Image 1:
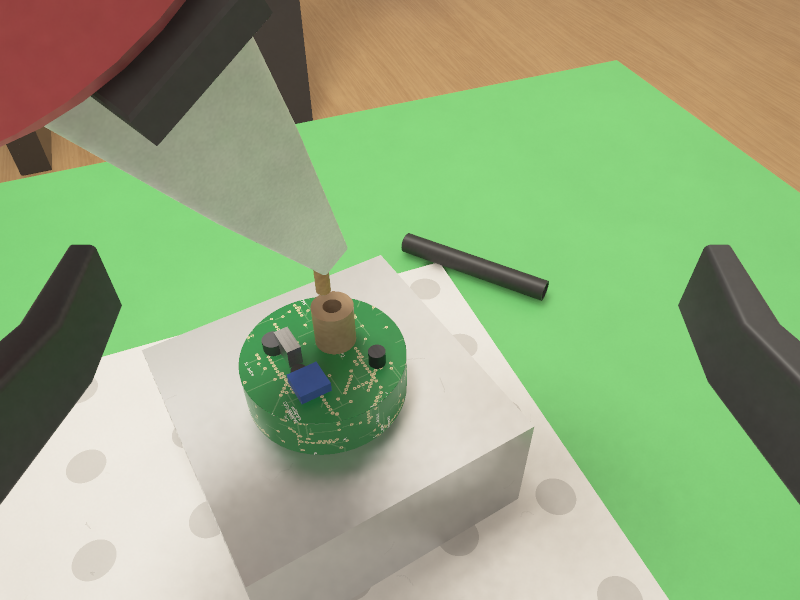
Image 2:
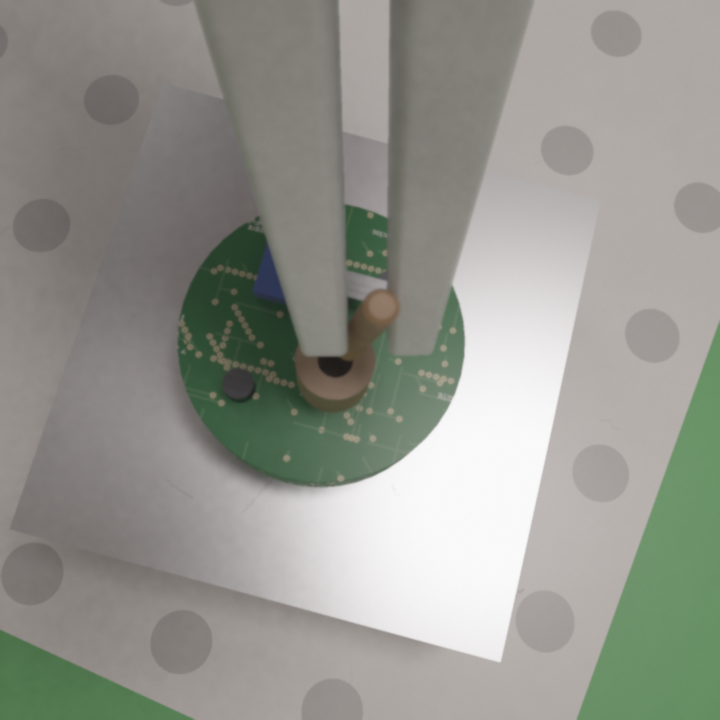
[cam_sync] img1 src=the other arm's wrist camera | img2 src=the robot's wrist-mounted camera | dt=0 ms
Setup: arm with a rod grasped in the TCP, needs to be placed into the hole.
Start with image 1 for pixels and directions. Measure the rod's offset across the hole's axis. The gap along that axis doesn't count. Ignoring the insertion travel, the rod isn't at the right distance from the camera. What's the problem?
It's too far from the camera.
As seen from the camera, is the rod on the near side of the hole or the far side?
far
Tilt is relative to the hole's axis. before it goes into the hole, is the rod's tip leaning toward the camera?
yes
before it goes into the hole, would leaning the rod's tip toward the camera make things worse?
yes
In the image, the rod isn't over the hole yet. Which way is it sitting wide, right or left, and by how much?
Left, 2.0 mm
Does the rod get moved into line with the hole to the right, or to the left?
right
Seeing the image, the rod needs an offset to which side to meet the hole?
The right
